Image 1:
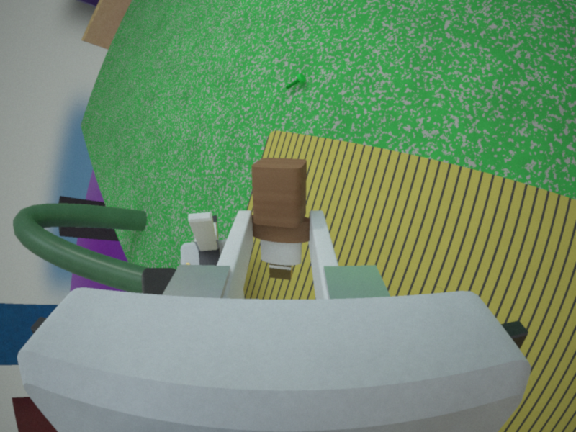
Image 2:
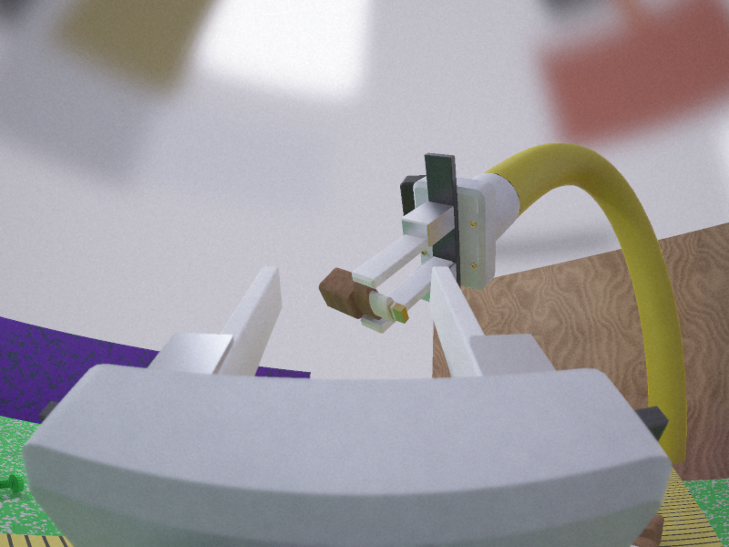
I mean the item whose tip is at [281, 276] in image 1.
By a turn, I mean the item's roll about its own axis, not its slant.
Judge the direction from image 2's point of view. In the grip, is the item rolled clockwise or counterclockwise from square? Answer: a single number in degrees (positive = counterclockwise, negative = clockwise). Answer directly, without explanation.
12.5
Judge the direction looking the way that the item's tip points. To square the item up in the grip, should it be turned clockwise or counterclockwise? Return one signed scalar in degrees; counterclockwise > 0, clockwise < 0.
12.5
